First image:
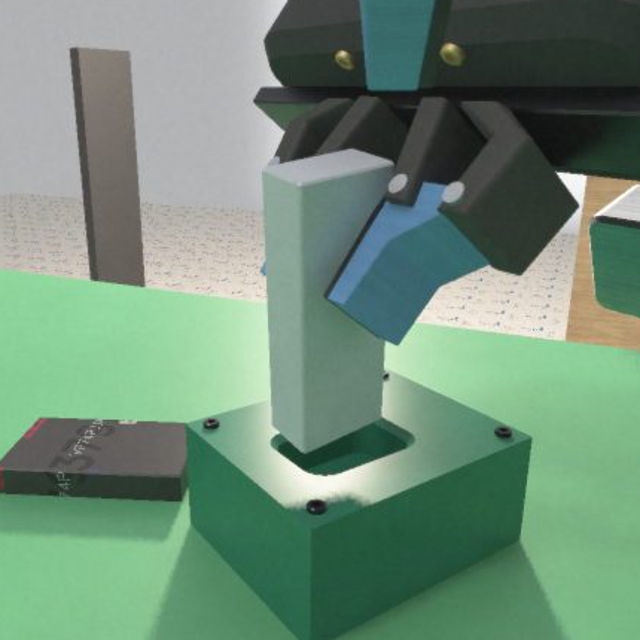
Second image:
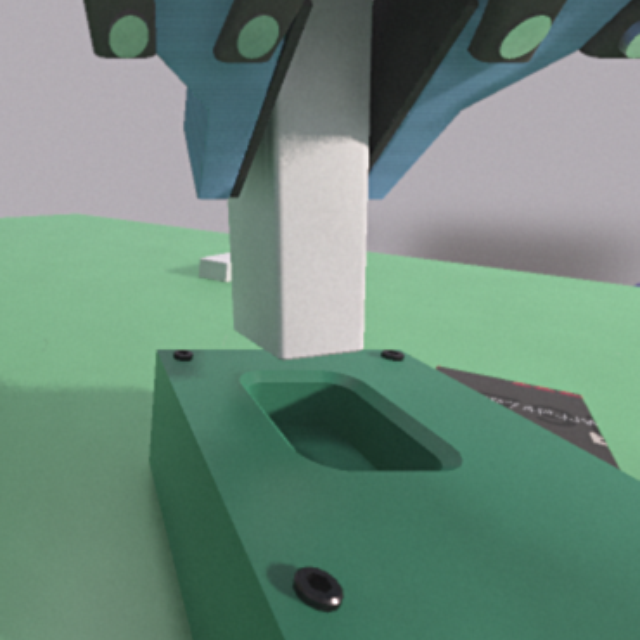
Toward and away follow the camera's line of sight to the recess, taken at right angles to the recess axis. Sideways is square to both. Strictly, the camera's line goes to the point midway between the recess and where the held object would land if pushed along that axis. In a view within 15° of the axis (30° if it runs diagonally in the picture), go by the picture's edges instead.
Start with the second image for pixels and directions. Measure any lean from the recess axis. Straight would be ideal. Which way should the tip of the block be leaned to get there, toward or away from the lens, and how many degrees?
Away from the lens, 2°
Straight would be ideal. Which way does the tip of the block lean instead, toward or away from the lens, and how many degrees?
Toward the lens, 2°
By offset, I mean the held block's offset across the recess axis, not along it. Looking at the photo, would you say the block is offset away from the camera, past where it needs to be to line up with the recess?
Yes
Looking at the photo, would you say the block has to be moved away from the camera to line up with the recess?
No
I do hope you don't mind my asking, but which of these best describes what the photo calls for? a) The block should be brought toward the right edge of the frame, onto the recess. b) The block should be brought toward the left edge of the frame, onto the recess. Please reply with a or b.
a
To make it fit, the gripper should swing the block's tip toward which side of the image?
Left
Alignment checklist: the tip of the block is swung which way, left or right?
right
